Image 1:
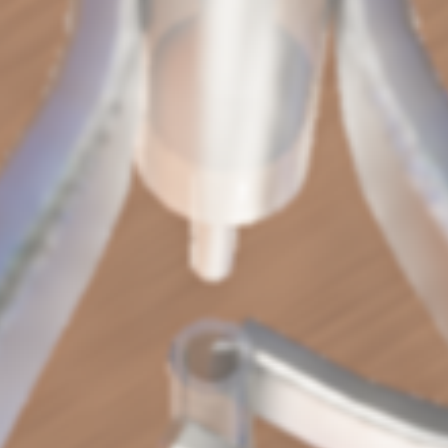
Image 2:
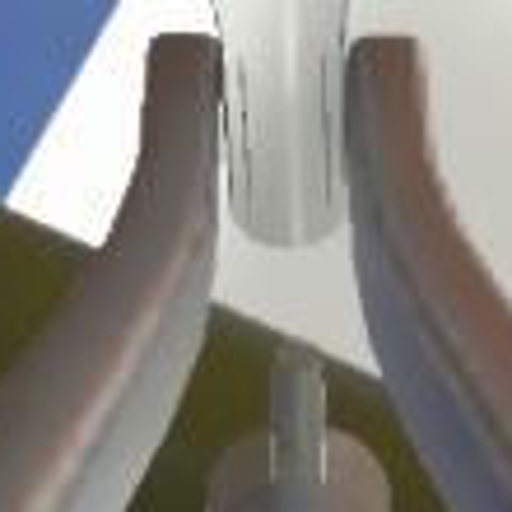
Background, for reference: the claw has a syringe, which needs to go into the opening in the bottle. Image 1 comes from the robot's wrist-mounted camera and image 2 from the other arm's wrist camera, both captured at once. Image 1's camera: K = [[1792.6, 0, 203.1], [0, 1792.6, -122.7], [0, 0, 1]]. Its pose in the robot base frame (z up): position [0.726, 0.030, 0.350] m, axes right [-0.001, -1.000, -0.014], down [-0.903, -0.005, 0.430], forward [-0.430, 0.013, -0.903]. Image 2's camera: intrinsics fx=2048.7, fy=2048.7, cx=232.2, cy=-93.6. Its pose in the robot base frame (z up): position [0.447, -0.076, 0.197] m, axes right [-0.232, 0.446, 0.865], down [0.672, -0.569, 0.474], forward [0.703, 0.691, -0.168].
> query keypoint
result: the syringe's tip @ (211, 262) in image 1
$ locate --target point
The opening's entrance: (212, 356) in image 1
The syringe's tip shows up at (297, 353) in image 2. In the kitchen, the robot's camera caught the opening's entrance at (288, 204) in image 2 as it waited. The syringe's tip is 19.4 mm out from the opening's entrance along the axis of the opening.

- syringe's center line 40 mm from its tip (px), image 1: (235, 19)
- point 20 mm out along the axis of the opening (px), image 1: (211, 257)
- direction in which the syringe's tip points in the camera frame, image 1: [-0.05, 0.72, 0.69]
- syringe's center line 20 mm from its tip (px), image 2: (298, 497)
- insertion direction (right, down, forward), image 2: [-0.05, -0.79, -0.62]
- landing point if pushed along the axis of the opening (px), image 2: (291, 204)
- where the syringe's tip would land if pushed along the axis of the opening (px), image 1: (211, 358)
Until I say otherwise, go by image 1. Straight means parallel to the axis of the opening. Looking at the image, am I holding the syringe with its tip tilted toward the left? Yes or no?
Yes
